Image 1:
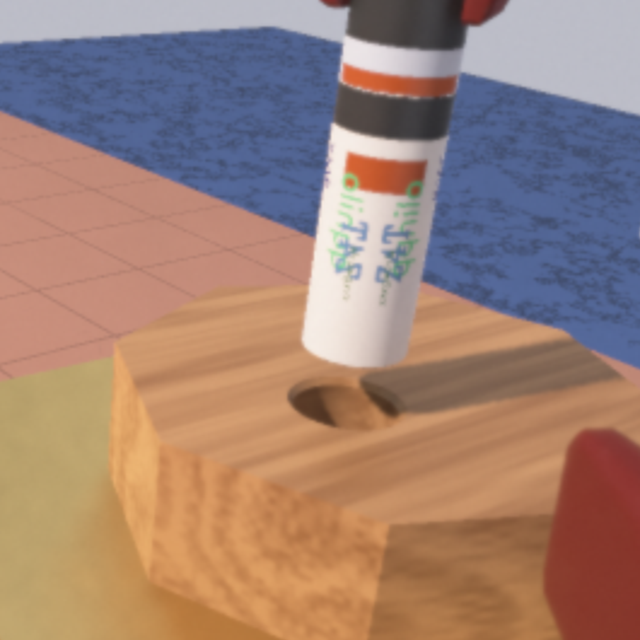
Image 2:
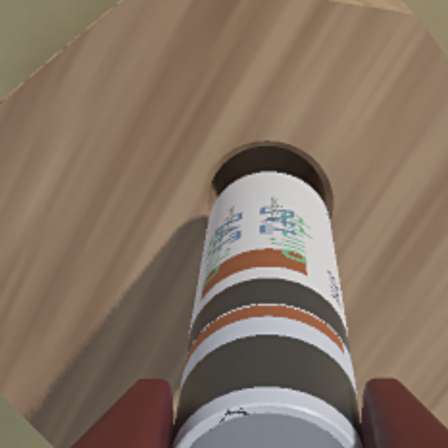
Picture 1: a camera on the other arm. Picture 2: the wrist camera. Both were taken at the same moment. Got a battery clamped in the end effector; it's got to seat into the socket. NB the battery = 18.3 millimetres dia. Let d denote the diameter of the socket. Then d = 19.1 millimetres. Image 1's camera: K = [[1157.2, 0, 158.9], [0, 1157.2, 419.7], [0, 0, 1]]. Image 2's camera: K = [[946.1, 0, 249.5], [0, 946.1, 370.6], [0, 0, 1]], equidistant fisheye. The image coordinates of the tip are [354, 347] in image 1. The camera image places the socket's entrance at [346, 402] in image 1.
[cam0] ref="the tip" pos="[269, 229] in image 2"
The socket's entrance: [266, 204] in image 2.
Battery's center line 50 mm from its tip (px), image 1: [402, 52]
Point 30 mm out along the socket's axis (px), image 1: [372, 242]
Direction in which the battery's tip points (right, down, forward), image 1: [-0.07, 0.88, 0.47]
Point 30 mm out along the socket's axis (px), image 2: [267, 282]
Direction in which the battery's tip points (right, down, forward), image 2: [0.02, -0.49, 0.87]
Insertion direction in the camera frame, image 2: [0.02, -0.50, 0.87]
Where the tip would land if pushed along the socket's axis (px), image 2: [268, 204]
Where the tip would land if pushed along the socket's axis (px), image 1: [345, 402]
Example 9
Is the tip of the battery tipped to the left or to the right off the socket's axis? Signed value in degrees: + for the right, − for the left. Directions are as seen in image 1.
0
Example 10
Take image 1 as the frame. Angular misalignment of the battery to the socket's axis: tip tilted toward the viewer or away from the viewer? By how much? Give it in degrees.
0 degrees
